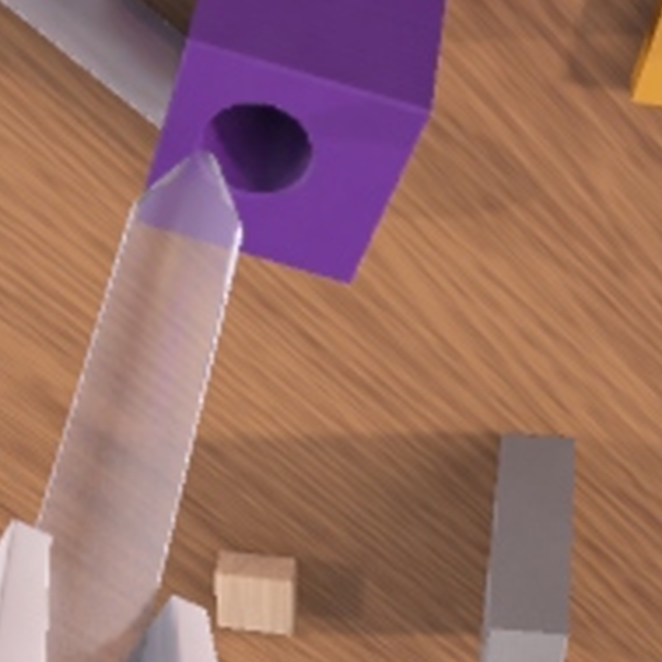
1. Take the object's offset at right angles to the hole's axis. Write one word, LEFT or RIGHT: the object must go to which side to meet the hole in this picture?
RIGHT
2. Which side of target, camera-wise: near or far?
Near.
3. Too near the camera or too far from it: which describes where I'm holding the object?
Too near the camera.
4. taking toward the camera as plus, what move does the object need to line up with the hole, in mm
-2 mm
